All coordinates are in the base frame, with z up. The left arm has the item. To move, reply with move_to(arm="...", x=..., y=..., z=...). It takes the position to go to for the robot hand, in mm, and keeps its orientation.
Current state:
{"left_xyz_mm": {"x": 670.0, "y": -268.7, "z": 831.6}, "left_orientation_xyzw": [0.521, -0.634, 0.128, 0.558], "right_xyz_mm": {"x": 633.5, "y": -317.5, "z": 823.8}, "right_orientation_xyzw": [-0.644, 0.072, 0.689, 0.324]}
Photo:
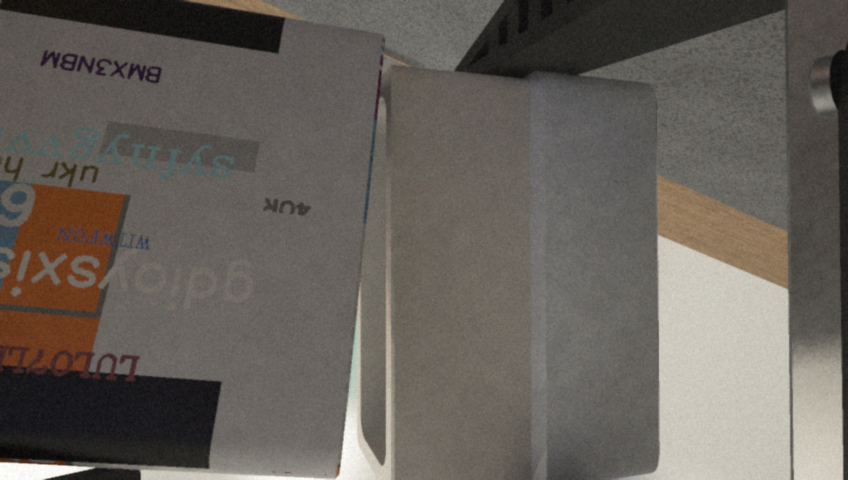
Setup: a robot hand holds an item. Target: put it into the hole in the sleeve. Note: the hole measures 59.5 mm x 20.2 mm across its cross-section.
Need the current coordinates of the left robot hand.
{"x": 670.0, "y": -268.7, "z": 831.6}
